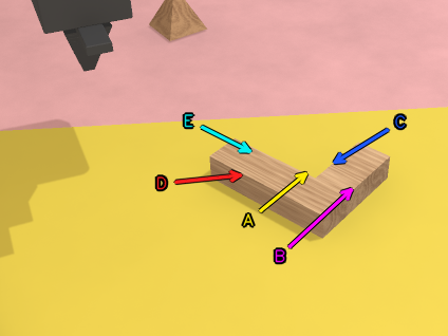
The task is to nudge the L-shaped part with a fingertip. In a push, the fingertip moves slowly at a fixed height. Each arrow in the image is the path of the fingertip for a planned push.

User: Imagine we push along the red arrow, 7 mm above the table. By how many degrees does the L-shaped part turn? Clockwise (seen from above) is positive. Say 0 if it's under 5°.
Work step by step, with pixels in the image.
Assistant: The push goes from (176, 182) to (239, 175).
In the image, it goes mostly right.
The center of mass is at (303, 183).
The push's line passes above the center of mass.
Pushing right, above the center of mass, turns it clockwise.
Answer: 14
